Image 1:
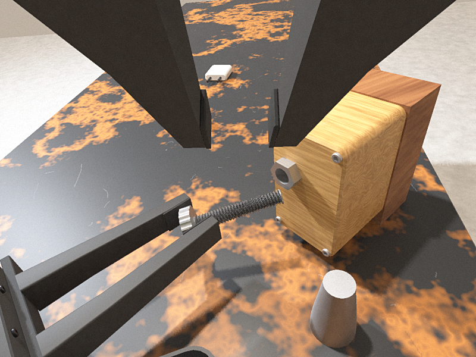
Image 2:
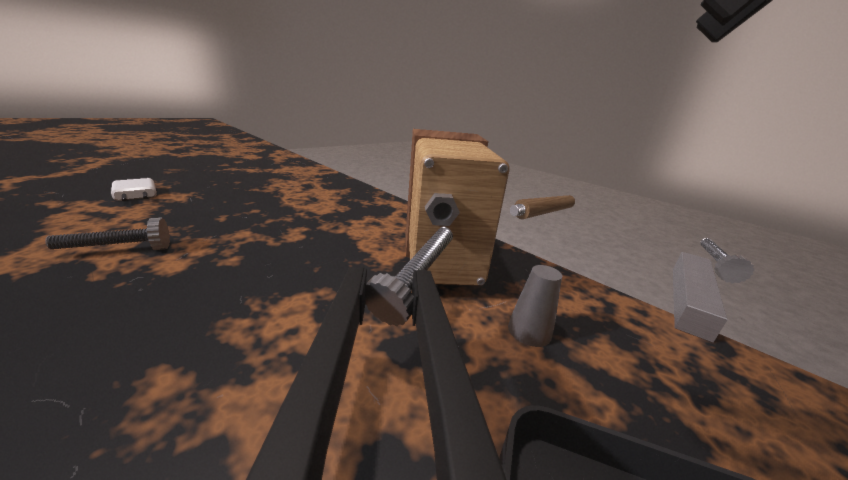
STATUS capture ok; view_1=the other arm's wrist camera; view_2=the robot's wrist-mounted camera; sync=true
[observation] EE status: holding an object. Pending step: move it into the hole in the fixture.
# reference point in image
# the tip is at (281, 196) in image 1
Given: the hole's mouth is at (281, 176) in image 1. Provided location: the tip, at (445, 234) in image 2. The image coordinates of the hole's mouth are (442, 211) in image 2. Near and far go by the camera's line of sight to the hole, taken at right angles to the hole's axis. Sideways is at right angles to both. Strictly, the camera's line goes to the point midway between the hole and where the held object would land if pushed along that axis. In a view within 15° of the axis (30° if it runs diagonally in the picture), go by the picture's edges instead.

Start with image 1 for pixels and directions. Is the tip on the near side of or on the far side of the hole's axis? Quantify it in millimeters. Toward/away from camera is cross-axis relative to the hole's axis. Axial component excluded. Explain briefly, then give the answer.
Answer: Image 1: tip at (281, 196), hole at (281, 176)
Image 2: tip at (445, 234), hole at (442, 211)
Let g be the gap along the axis, d the offset away from image 1's camera, and s the offset downward in image 1
s ≈ 11.7 mm
In image 1 it looks 8.4 mm out along the axis: 0.83 g + 0.56 d - 0.02 s = 8.4
In image 2 it looks -3.1 mm across the axis (right is positive): -0.89 d + 0.46 s = -3.1
Solving: g = 4.0 mm, d = 9.5 mm
Answer: Far side, 9.5 mm
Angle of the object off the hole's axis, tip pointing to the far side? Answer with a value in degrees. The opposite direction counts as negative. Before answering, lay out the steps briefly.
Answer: If it were straight, the object would be seen about 58° from end-on
It's seen about 87° from end-on
Its back end leans 87 - 58 = 29° to the far side, so its tip points to the near side
Answer: -29
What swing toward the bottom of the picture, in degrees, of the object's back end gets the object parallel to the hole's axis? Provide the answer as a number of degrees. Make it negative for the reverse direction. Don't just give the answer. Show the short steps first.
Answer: Tip at (281, 196)
50 mm back along its center line: (217, 216)
If it were straight, that would be at (229, 233)
The difference has a component of 21.1 px toward the top of the picture
At about 1.43 px/mm, that's 21.1 / 1.43 = 14.8 mm
Its back end leans asin(14.8 / 50) = 17° that way, so its tip points toward the bottom of the picture
Answer: 17
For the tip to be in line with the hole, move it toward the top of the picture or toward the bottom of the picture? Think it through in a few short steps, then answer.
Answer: Tip at (281, 196), hole at (281, 176)
Gap along the axis ≈ 3.9 mm
Pushed straight in, it lands at (285, 193)
Its miss has a component of 16.2 px toward the bottom of the picture
Scale that way ≈ 1.38 px/mm
Offset = 16.2 / 1.38 = 11.7 mm
Answer: Up
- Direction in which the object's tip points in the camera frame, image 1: [0.95, -0.31, -0.05]
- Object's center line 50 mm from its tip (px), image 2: (408, 276)
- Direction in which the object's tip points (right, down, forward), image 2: [0.47, -0.50, 0.73]
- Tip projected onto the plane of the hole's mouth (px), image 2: (444, 231)
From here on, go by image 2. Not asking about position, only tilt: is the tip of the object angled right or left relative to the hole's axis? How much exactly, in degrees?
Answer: Right, 33°
